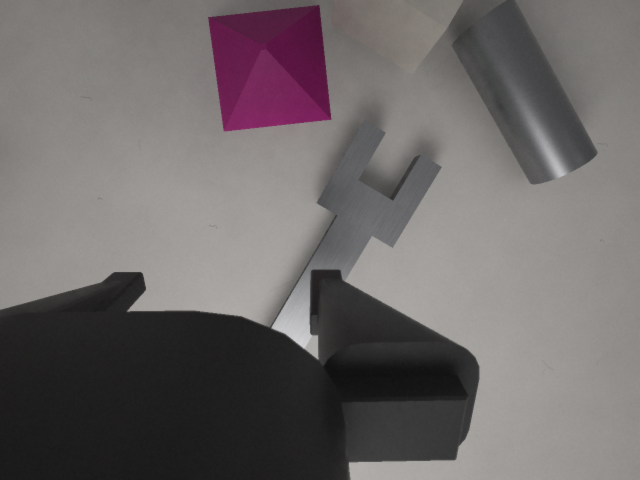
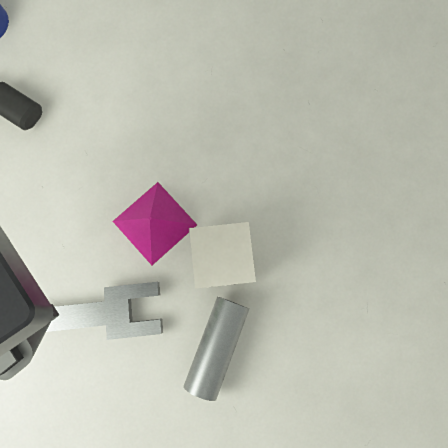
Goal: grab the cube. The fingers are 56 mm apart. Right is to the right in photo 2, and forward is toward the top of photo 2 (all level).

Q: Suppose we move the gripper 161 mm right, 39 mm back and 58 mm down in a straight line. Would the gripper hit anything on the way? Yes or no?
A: Yes
